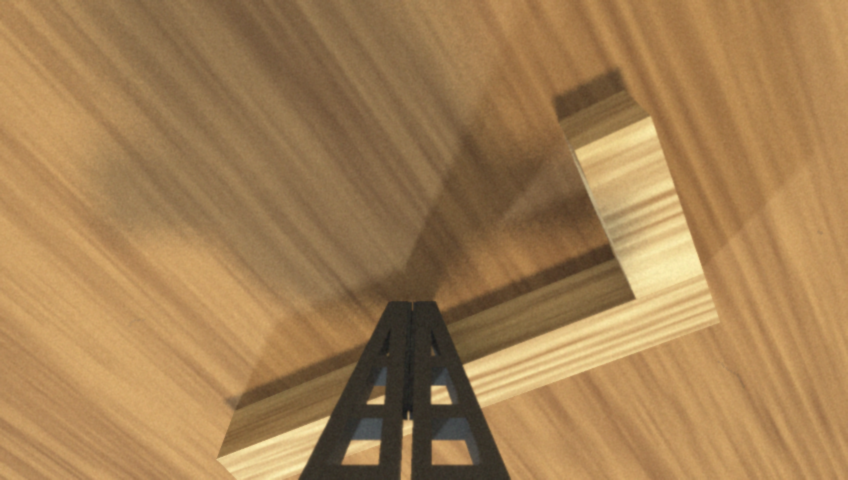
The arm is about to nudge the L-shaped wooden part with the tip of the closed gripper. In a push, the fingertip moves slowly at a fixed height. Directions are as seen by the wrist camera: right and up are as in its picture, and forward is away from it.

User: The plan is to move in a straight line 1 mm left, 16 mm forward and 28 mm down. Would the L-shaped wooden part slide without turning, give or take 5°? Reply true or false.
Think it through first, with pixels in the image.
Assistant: The push goes from [412, 308] to [411, 406].
In the image, it goes mostly down.
The center of mass is at [483, 337]. Projected to the push's height, it's at [482, 327].
The push's line passes left of the center of mass.
Pushing down, left of the center of mass, turns it counterclockwise.
Answer: false
